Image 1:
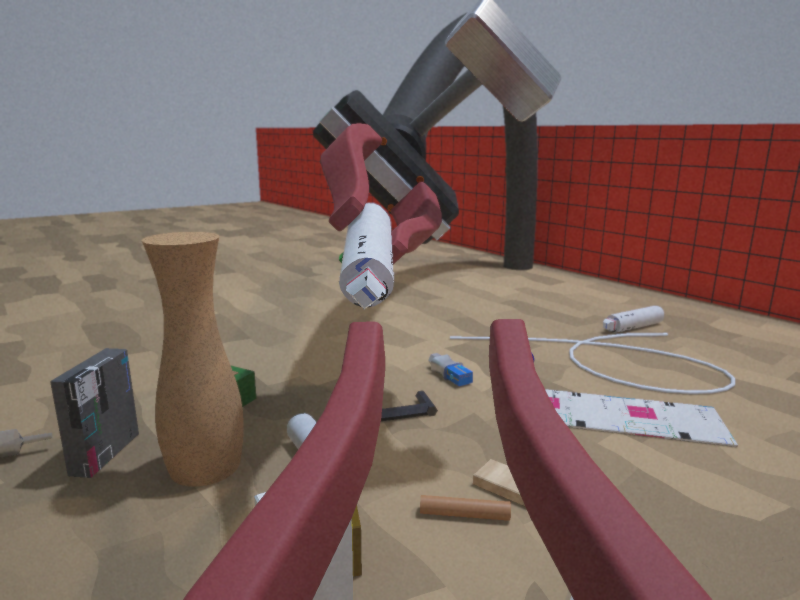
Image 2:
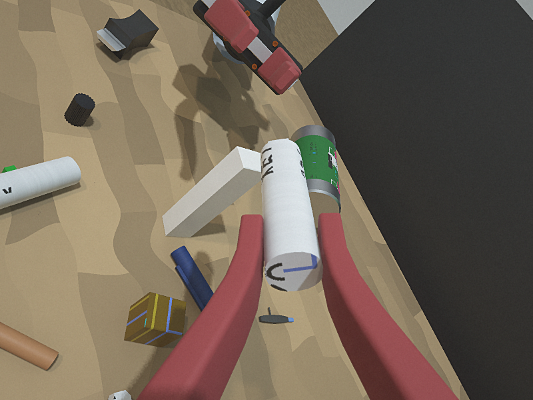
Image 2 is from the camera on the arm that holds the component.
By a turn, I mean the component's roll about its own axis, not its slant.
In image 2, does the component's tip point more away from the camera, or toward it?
Away
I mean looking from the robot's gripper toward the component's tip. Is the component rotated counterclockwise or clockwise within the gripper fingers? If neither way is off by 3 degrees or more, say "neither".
Counterclockwise
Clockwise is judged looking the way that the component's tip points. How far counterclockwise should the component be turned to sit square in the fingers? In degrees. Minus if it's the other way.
-6
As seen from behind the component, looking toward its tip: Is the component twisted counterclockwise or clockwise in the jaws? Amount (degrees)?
Counterclockwise, 6 degrees
